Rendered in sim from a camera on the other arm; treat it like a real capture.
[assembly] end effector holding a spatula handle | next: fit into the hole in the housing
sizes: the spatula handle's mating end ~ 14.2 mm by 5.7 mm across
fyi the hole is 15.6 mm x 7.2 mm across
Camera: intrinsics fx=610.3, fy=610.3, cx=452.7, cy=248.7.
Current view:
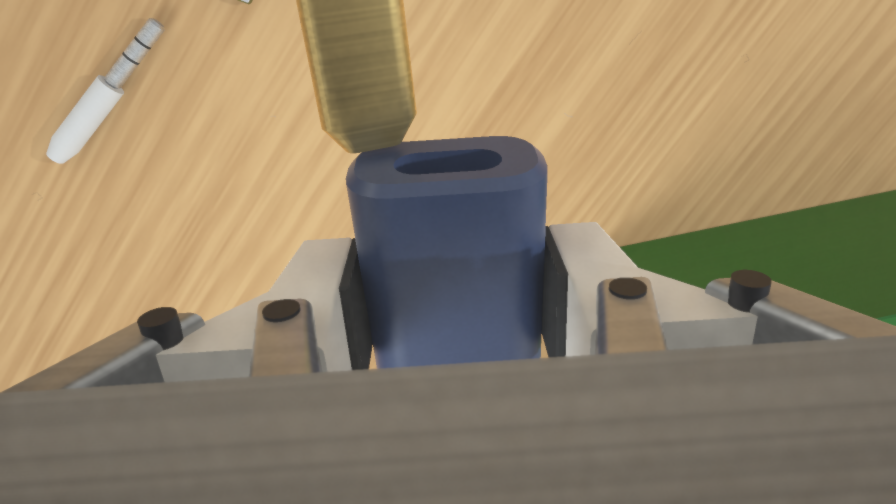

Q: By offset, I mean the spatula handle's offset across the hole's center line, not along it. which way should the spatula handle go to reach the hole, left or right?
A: right
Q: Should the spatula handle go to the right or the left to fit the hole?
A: It should go to the right.
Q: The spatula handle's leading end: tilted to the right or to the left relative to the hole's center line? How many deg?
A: 2 degrees right
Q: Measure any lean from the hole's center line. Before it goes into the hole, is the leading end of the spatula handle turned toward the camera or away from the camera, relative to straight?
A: toward
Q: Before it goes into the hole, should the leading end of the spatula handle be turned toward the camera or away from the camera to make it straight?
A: away
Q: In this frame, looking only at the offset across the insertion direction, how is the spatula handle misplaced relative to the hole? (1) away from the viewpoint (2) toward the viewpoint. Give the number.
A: 1
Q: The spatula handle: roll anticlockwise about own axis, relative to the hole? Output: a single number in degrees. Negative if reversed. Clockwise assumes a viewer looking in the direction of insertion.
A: 17
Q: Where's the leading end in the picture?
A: (373, 146)
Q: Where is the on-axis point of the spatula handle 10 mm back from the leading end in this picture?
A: (363, 78)
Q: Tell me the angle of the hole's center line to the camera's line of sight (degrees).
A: 65
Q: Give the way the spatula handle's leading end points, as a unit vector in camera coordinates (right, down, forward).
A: [0.09, 0.87, 0.49]
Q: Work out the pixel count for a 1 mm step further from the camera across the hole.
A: 3.0
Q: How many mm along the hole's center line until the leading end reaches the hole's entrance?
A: 1.0 mm
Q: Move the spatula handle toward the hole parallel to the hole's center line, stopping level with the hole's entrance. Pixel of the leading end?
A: (374, 151)
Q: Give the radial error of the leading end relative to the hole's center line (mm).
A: 11.9
